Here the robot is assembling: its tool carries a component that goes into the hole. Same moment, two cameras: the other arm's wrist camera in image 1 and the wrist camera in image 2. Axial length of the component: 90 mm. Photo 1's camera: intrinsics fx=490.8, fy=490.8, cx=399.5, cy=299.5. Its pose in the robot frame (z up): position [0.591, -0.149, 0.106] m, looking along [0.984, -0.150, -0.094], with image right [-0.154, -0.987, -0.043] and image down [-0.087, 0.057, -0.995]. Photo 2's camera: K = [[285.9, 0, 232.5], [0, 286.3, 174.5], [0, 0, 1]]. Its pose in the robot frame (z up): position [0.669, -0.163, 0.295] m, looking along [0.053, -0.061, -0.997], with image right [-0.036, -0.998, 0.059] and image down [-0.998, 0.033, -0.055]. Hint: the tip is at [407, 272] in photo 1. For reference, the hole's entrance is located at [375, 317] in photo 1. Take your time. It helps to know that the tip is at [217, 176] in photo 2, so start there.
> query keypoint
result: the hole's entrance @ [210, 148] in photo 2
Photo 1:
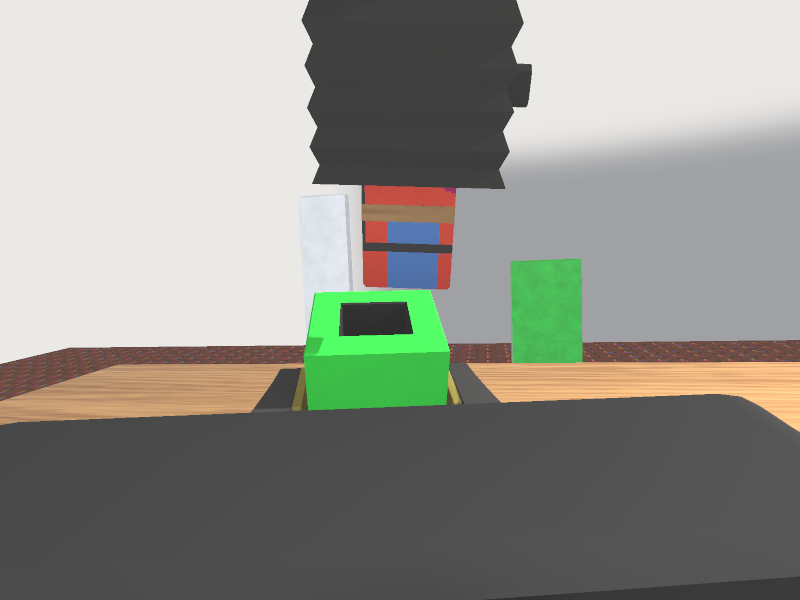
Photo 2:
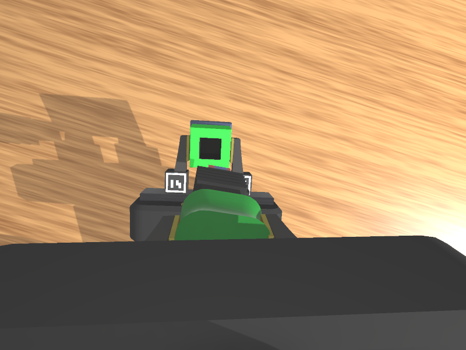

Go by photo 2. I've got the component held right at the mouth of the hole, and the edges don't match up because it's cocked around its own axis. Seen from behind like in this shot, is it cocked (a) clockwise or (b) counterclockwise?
a
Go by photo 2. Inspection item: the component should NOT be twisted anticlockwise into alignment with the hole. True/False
False
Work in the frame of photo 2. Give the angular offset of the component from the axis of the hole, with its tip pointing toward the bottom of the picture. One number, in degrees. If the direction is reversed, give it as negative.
0
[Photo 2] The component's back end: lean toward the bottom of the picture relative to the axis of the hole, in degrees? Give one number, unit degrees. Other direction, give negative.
0
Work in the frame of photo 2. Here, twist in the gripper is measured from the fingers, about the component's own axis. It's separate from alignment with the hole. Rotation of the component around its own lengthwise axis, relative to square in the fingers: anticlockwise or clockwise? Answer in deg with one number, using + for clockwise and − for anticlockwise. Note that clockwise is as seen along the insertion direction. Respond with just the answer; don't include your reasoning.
10
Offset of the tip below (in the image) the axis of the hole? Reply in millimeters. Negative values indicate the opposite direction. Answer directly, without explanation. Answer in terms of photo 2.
15
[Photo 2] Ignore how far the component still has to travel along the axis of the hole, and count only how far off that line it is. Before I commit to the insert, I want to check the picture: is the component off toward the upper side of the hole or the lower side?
It's off toward the lower side in the picture.
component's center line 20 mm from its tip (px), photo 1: [410, 158]
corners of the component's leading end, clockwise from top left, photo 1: [373, 257], [444, 259], [447, 289], [365, 286]
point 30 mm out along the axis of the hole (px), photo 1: [373, 181]
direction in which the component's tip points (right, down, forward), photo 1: [-0.01, 0.90, 0.44]
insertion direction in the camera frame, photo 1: [-0.01, 0.90, 0.44]
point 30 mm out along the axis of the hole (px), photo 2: [209, 159]
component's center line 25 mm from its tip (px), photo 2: [218, 189]
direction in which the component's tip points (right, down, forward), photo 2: [-0.07, -0.30, 0.95]
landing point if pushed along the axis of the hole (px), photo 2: [216, 169]
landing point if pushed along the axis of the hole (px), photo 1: [406, 352]
